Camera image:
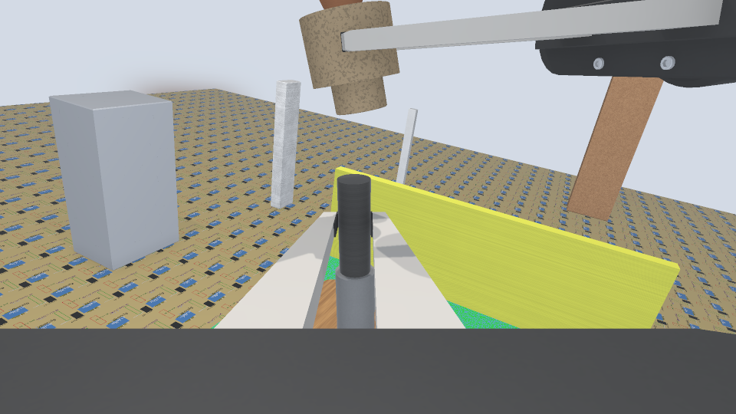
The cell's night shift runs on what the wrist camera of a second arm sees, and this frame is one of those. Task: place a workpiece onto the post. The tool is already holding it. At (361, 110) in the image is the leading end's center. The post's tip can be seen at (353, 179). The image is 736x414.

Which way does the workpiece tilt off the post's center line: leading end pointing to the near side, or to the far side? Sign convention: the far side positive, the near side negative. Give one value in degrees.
-4
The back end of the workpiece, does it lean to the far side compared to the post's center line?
Yes
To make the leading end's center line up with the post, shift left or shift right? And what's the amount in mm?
3.2 mm left
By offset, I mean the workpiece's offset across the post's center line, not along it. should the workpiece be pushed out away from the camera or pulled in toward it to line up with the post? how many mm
pushed out away from the camera, 7.9 mm
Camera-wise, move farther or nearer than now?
Farther
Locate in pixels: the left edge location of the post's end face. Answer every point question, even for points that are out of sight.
(336, 179)
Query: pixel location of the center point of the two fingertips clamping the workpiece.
(331, 44)
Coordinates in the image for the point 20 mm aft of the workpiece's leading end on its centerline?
(351, 51)
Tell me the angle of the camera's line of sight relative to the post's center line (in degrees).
72
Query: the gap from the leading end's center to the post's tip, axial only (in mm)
28.5
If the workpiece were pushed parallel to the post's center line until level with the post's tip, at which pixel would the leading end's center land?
(362, 185)
